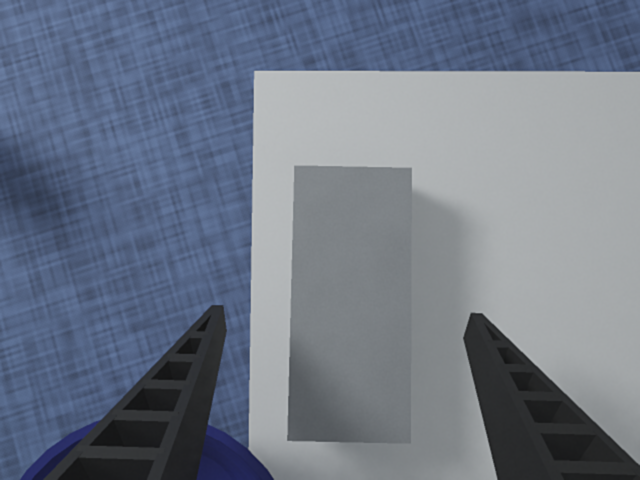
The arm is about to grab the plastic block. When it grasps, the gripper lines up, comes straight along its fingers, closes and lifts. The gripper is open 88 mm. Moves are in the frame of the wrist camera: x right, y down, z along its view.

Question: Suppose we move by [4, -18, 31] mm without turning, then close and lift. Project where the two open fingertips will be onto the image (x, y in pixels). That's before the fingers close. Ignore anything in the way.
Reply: [248, 264] and [451, 270]

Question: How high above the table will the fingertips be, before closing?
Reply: 15 mm

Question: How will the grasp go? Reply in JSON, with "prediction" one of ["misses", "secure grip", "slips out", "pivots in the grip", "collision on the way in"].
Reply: {"prediction": "secure grip"}
